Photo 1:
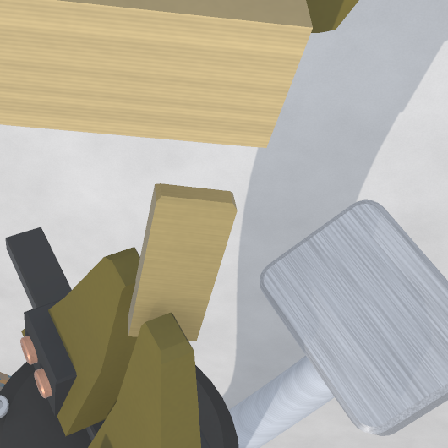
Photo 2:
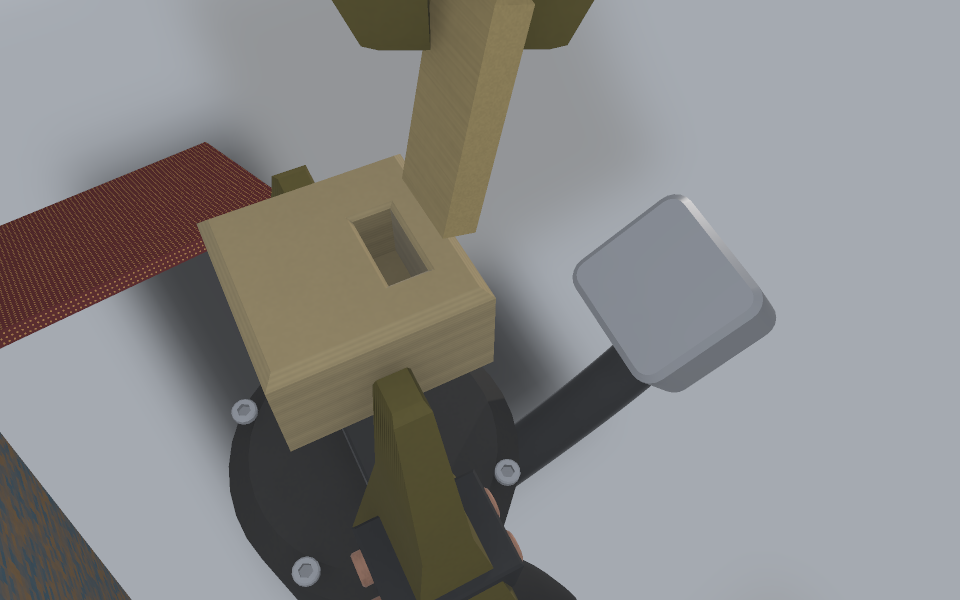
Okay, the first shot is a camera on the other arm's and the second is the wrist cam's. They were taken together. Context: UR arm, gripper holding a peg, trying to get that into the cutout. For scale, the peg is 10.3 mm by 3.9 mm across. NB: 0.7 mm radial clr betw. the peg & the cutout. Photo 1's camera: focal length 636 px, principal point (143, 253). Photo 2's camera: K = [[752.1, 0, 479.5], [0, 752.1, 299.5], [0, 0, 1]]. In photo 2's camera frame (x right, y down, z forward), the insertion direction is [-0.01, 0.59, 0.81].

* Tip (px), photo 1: (196, 193)
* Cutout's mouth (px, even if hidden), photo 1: (142, 93)
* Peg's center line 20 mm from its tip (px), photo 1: (168, 304)
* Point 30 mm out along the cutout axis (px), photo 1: (119, 249)
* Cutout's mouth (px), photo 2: (388, 242)
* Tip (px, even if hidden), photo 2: (436, 209)
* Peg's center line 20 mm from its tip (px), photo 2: (473, 35)
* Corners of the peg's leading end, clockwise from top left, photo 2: (408, 185), (429, 182), (466, 234), (444, 238)
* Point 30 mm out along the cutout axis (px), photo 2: (359, 31)
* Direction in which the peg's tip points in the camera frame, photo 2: [-0.20, 0.69, 0.69]
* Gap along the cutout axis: 12.3 mm
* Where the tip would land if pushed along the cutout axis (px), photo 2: (441, 279)
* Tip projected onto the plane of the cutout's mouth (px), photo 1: (217, 120)
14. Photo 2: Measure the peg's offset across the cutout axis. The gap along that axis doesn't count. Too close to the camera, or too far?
Too close.
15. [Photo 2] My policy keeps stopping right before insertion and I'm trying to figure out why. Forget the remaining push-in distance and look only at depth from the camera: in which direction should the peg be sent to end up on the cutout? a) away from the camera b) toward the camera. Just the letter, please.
a
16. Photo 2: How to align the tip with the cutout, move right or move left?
Left
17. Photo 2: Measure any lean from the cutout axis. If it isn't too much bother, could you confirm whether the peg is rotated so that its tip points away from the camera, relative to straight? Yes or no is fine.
No
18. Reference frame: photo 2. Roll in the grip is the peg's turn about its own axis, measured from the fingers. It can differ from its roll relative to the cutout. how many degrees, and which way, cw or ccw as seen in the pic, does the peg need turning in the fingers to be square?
27.0° cw
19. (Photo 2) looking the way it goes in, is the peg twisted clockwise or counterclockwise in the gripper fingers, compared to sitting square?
counterclockwise
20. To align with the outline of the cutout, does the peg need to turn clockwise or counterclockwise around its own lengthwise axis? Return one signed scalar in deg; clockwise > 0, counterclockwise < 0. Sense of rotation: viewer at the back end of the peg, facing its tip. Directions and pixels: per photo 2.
-0.2
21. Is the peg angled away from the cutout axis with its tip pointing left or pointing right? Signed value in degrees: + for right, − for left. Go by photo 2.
-12.2
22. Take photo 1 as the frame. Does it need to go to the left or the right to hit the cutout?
left
